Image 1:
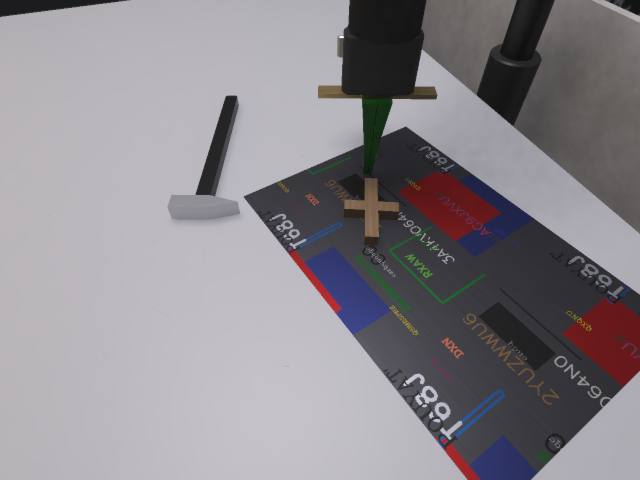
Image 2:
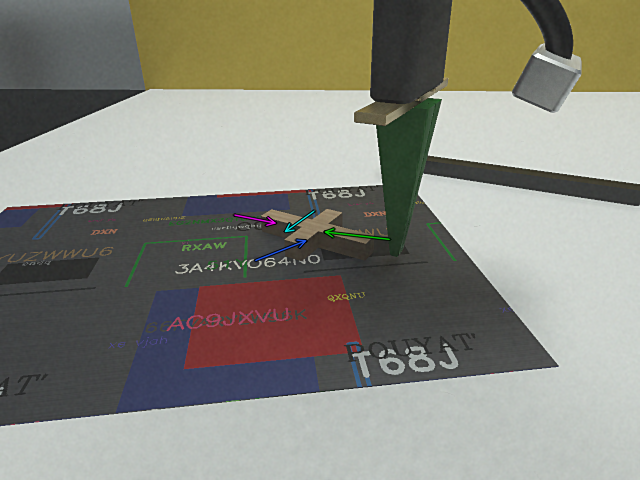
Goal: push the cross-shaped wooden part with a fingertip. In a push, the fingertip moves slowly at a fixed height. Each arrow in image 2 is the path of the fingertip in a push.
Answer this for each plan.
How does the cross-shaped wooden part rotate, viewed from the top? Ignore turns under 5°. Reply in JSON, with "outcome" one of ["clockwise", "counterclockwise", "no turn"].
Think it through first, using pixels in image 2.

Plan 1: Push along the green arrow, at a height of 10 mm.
Center of mass: (315, 233)
Path: (389, 239) to (325, 232)
The line of the push goes through the center of mass.
The fingertip meets that side 74° from head-on, so it slides along it, and the force ends up left of the center of mass.
That turns it clockwise.
Answer: {"outcome": "clockwise"}
